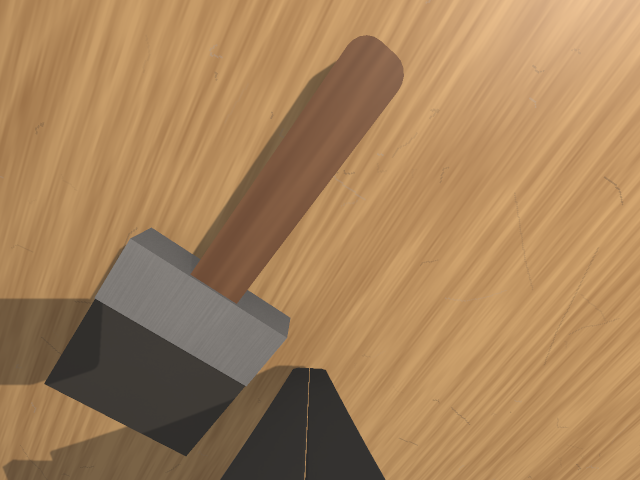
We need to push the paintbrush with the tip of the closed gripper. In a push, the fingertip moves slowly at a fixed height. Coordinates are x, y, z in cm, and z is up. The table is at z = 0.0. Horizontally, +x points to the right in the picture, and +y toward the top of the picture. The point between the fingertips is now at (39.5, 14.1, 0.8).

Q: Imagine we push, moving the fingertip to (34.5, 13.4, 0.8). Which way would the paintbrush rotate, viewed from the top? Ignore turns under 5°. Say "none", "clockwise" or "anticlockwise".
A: clockwise
